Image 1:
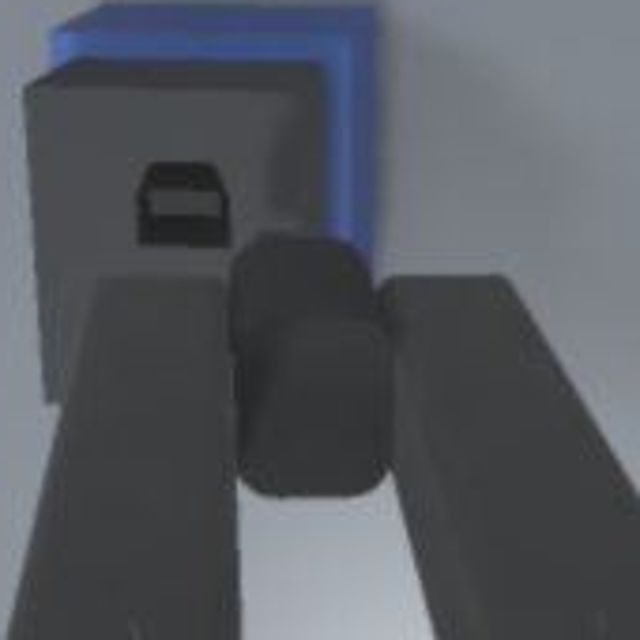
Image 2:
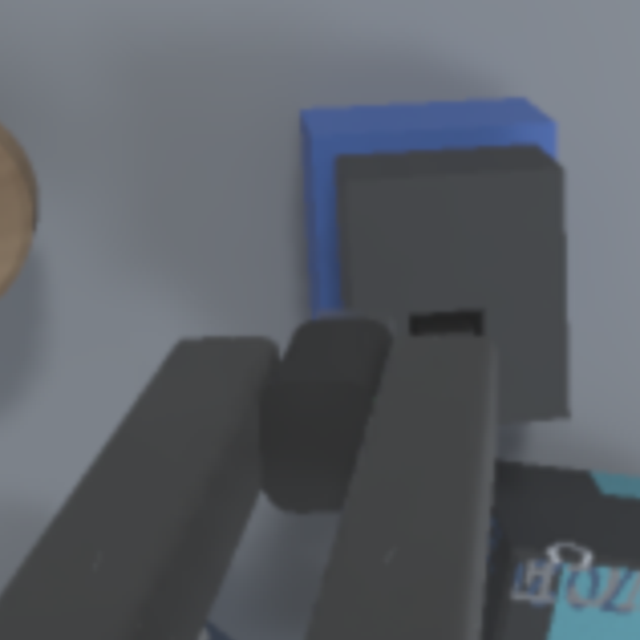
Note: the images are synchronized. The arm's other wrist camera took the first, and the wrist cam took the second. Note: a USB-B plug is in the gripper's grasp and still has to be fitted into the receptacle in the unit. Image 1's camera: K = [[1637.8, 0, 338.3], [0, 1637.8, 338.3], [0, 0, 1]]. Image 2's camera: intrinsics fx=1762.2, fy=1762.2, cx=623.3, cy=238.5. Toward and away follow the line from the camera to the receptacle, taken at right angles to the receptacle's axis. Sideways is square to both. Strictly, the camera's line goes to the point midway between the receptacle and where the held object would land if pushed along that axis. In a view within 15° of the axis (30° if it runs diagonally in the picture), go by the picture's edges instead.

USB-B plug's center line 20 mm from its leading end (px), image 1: (304,349)
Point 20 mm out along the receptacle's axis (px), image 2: (476,399)
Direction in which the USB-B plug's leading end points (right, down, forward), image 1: [-0.07, -0.32, 0.94]
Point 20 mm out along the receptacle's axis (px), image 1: (126,269)
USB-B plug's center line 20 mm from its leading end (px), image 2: (335,403)
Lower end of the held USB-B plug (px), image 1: (291,270)
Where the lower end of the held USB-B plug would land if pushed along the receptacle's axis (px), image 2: (350,323)
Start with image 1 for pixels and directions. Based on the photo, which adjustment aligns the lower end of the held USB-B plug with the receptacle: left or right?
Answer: Left
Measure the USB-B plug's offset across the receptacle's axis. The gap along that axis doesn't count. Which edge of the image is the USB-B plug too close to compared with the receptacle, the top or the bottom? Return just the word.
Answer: bottom
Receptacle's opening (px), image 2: (447,344)
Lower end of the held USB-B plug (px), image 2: (357,342)
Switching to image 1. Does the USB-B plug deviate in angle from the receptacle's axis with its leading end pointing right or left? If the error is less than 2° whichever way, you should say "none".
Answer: Left
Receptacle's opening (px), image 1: (183,205)
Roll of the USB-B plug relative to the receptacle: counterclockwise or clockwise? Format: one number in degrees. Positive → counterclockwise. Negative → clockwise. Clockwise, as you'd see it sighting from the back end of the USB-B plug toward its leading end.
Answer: -1
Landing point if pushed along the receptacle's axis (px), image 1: (304,246)
